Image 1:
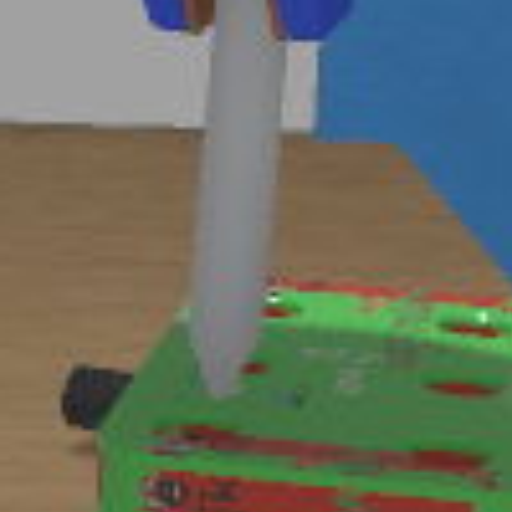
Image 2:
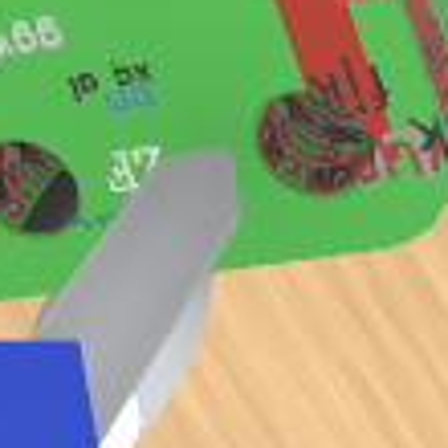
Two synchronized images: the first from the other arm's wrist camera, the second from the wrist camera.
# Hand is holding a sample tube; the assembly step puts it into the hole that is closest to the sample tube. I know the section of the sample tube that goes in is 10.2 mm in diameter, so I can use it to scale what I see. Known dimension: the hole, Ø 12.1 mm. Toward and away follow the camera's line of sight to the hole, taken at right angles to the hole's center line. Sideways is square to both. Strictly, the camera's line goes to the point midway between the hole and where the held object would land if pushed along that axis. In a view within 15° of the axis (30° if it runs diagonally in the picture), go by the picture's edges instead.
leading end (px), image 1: (218, 397)
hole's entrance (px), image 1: (196, 426)
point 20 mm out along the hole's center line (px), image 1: (204, 282)
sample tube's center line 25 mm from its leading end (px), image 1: (234, 219)
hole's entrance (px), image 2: (310, 147)
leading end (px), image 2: (221, 156)
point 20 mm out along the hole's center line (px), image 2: (260, 254)
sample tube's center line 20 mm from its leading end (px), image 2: (152, 259)
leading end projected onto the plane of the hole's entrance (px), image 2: (225, 148)
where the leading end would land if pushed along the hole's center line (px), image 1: (217, 408)
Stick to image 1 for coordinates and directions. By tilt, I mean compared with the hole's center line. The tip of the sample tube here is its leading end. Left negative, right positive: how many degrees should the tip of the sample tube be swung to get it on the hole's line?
2°
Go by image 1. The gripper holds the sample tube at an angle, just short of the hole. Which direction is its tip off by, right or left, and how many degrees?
Left, 2 degrees
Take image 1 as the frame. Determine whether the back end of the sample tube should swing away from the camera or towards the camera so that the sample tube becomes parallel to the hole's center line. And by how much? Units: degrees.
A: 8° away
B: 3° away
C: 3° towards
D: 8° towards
C
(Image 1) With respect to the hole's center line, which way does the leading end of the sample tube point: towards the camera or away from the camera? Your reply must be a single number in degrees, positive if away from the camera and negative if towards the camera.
-3
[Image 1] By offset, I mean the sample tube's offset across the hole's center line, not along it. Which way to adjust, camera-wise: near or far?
Near.
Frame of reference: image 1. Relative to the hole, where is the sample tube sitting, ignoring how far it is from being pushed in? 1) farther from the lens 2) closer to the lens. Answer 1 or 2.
1
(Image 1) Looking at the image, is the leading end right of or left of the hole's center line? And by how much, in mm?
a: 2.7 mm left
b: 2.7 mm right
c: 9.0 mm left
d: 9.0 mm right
b
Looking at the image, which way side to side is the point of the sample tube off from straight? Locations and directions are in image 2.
Right
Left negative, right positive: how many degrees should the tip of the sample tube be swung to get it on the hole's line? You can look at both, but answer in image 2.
-3°
